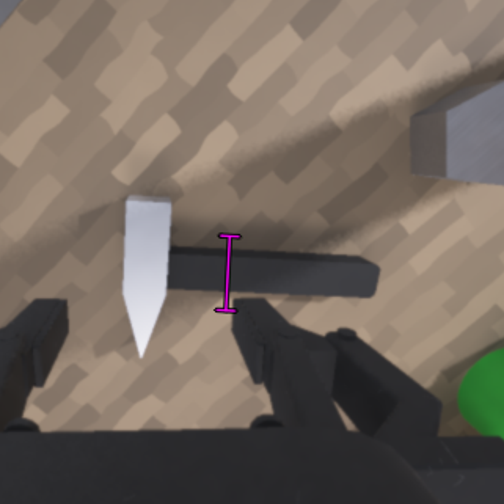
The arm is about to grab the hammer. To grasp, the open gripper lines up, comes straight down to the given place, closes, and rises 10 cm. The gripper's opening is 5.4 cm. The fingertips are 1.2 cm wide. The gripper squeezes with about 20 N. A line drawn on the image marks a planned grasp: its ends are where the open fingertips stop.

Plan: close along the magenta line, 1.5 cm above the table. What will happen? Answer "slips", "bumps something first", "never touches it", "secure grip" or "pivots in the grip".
pivots in the grip
